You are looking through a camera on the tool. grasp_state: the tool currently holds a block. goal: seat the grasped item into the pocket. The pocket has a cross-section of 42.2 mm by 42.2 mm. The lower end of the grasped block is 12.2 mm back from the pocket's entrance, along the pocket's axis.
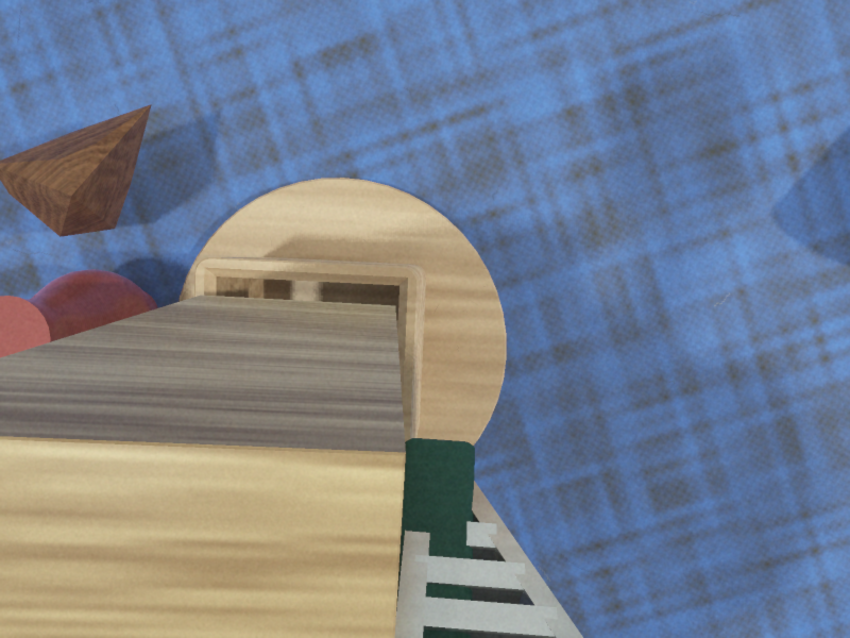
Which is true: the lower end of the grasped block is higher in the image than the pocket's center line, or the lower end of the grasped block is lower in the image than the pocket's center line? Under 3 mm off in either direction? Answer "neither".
neither

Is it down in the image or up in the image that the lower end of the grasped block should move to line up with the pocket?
up

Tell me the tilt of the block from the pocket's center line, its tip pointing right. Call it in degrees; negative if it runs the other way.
-6

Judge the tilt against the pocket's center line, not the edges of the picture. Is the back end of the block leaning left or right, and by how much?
Right, 6°

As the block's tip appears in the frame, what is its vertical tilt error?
Tip tilted up

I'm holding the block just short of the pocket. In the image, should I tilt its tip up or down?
Down

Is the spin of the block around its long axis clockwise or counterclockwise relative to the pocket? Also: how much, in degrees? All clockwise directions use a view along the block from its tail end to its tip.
1 degree clockwise

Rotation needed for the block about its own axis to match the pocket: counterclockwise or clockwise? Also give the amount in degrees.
1 degree counterclockwise

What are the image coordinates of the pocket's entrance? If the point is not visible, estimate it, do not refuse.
[302, 373]

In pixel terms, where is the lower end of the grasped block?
[295, 394]

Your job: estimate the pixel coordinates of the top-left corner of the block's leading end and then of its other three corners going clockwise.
[200, 295], [395, 305], [385, 488], [198, 481]

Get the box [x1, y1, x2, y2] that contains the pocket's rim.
[210, 276, 398, 469]

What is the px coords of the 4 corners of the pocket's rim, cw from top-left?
[212, 276], [398, 285], [391, 469], [210, 458]

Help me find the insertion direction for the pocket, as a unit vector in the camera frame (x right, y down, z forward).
[0.04, -0.10, 0.99]

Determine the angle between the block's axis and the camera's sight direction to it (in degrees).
17

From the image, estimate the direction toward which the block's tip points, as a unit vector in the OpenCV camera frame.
[-0.05, -0.13, 0.99]

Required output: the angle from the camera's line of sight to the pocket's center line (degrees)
17

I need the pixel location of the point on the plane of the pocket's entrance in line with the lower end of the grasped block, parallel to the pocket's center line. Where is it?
[308, 382]

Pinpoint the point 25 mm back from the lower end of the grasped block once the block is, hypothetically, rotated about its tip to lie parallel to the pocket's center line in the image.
[259, 426]
